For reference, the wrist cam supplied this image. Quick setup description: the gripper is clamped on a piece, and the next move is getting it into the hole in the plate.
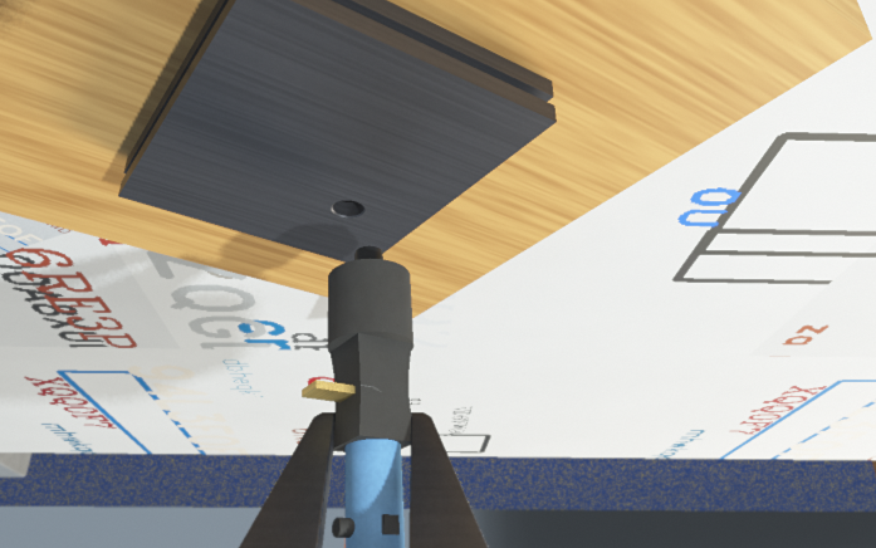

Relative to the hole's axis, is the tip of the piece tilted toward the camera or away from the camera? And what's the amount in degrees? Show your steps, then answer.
If it were straight, the piece would be seen about 62° from end-on
It's seen about 62° from end-on
Its rear end leans 62 - 62 = 0°
=> 0°
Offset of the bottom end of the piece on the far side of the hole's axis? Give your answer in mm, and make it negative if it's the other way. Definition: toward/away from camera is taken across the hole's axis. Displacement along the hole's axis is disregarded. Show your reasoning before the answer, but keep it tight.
Tip at [368, 252], hole at [348, 209]
Gap along the axis ≈ 9.6 mm
Pushed straight in, it lands at [370, 208]
Its miss has a component of 1.6 px toward the camera
Scale that way ≈ 2.68 px/mm
Offset = 1.6 / 2.68 = 0.6 mm
=> -0.6
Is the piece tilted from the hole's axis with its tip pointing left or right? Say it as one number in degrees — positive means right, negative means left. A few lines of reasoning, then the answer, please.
Tip at [368, 252]
50 mm back along its center line: [375, 538]
If it were straight, that would be at [357, 539]
The difference has a component of 17.8 px right
At about 6.51 px/mm, that's 17.8 / 6.51 = 2.7 mm
Its rear end leans asin(2.7 / 50) = 3° that way, so its tip points left
=> -3
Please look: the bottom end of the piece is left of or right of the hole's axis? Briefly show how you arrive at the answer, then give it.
Tip at [368, 252], hole at [348, 209]
Gap along the axis ≈ 9.6 mm
Pushed straight in, it lands at [370, 208]
Its miss has a component of 22.4 px right
Scale that way ≈ 5.17 px/mm
Offset = 22.4 / 5.17 = 4.3 mm
=> right
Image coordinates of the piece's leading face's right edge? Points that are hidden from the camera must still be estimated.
[382, 252]
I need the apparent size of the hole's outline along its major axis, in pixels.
31 px
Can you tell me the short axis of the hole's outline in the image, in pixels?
16 px
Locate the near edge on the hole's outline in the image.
[348, 201]
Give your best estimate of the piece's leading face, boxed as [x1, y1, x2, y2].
[354, 245, 382, 259]
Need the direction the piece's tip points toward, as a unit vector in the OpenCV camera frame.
[-0.06, -0.86, 0.51]
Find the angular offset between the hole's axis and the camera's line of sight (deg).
59°
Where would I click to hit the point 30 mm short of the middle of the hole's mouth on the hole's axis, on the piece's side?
[339, 356]
